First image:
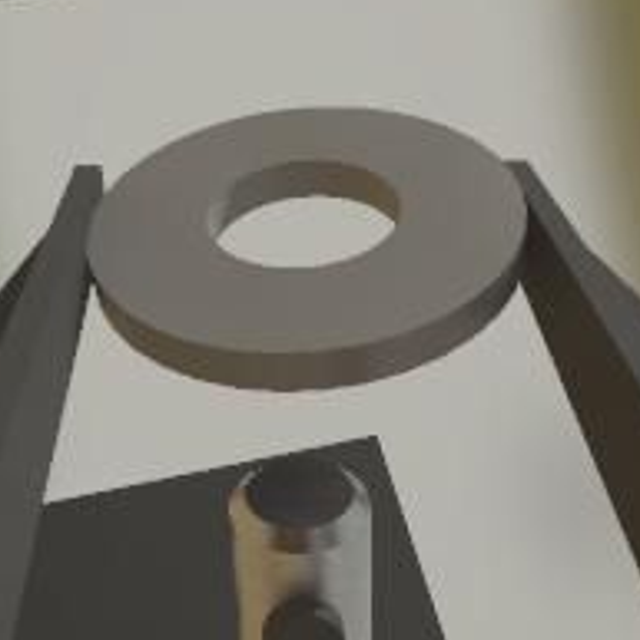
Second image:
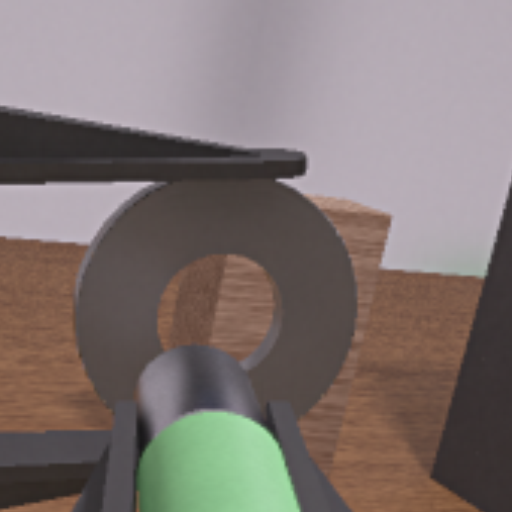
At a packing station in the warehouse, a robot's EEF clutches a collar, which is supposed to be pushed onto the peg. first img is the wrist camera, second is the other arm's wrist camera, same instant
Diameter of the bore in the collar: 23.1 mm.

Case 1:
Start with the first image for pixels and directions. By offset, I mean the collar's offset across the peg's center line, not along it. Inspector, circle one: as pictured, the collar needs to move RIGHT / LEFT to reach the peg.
Left
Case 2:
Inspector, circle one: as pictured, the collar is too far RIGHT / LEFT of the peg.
Right
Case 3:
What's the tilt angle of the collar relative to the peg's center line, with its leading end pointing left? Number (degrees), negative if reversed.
-3
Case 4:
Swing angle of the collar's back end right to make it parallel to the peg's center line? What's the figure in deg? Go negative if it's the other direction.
+3
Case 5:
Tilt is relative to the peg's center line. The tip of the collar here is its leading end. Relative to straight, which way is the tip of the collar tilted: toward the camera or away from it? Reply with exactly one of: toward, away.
away
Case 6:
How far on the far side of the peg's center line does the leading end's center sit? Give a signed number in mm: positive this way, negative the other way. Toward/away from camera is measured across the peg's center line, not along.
+7.7
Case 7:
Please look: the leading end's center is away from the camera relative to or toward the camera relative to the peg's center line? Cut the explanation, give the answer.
Away
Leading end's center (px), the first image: (307, 248)
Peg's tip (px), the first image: (299, 491)
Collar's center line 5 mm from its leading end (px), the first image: (303, 214)
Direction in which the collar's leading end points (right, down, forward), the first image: [0.10, 0.86, 0.51]
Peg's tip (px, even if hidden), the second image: (192, 395)
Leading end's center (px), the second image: (220, 317)
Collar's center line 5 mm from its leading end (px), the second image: (213, 311)
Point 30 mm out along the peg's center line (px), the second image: (177, 331)
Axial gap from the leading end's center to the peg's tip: 30.3 mm
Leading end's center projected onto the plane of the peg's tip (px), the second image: (242, 380)
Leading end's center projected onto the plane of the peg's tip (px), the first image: (313, 453)
